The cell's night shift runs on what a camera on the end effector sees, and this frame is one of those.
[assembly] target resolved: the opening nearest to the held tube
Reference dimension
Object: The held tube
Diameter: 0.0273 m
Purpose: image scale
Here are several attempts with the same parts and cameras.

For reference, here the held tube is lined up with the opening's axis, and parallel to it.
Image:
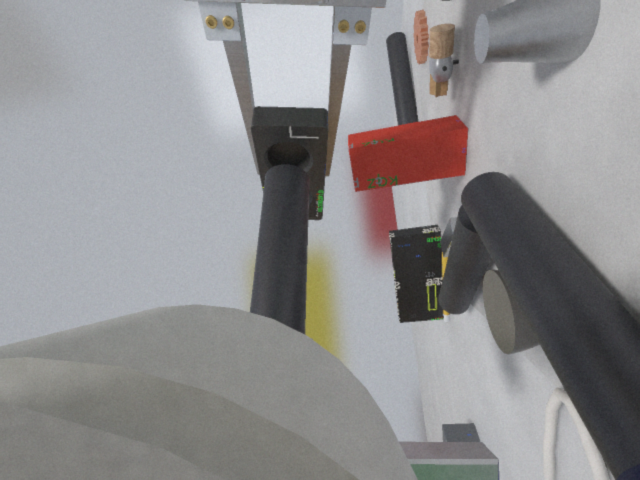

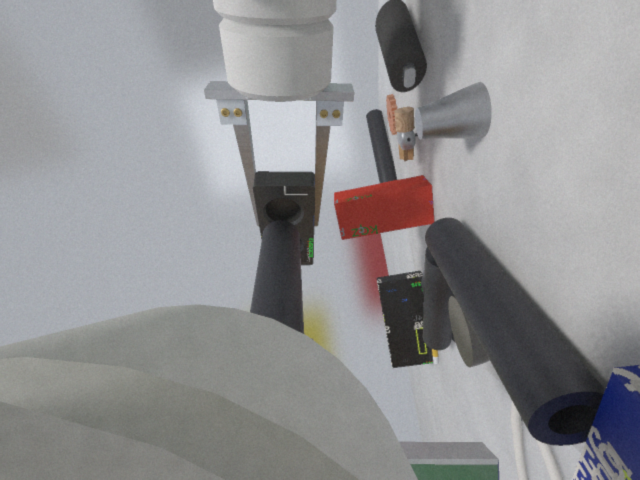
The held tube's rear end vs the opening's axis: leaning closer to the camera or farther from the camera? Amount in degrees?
Closer, 22°

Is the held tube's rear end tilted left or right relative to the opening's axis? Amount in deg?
0°
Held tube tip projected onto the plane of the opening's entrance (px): (282, 215)
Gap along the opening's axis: 21.9 mm

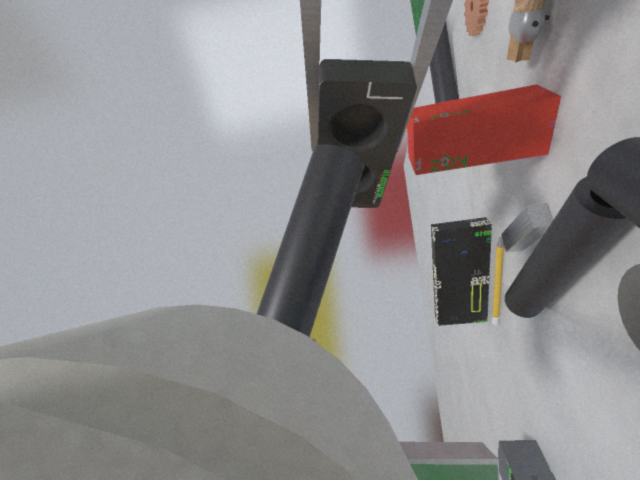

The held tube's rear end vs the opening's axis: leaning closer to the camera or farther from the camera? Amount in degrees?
Farther, 19°

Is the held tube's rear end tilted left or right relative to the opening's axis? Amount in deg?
Left, 20°
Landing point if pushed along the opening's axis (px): (338, 137)
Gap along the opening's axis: 15.3 mm

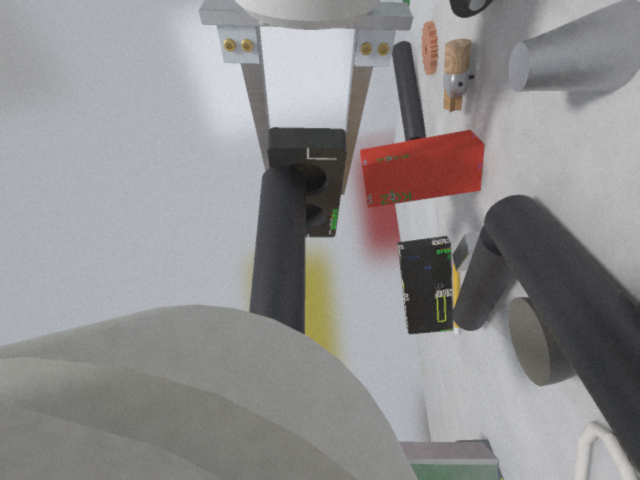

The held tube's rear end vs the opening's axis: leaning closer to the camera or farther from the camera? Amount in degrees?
0°

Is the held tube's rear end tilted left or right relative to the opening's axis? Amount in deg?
Right, 1°
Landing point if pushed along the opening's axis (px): (284, 179)
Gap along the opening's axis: 0.9 mm

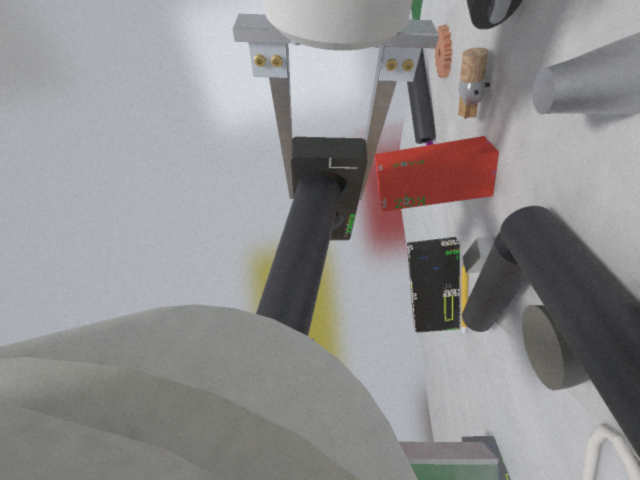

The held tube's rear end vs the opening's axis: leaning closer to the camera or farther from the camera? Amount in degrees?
Closer, 5°

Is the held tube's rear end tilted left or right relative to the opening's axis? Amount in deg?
Left, 11°
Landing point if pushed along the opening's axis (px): (319, 185)
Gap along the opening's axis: 3.0 mm

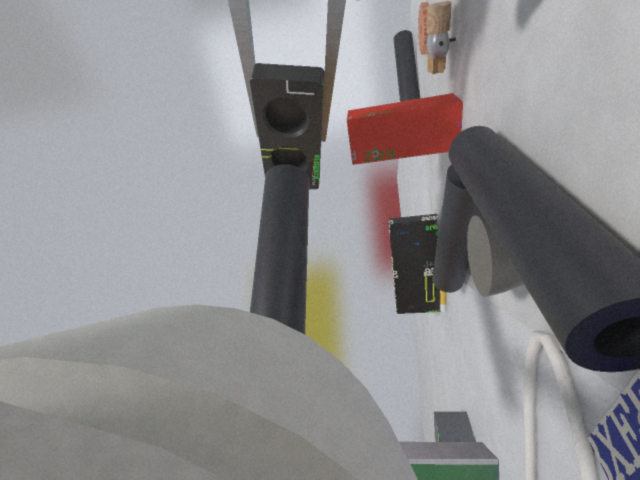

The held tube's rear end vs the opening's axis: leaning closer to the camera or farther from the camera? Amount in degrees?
Farther, 2°

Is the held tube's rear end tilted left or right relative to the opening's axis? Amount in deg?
Right, 3°
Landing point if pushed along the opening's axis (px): (294, 130)
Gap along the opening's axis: 46.0 mm

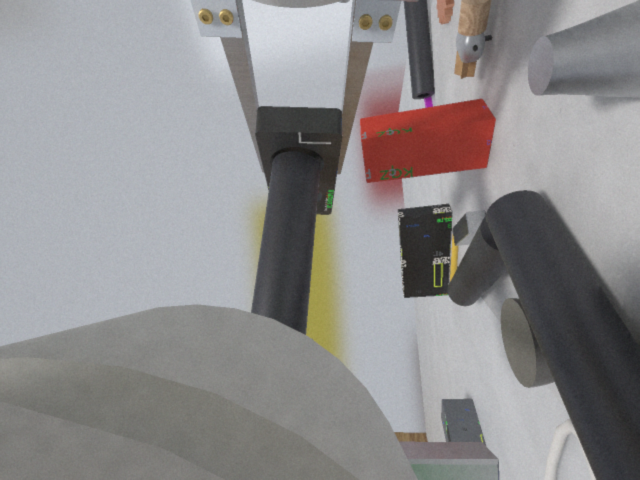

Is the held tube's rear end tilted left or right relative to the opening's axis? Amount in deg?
Left, 4°
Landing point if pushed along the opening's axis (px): (296, 161)
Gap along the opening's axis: 3.0 mm

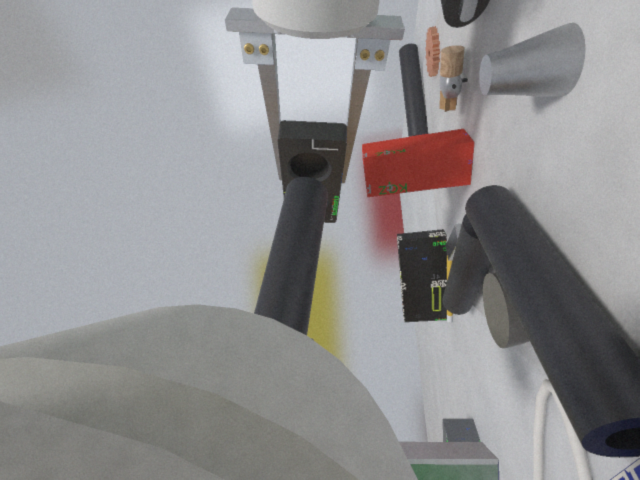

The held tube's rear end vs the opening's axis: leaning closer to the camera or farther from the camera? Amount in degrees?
Closer, 7°

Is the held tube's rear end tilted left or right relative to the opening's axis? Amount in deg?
Left, 5°
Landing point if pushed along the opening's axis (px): (309, 162)
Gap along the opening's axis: 26.7 mm
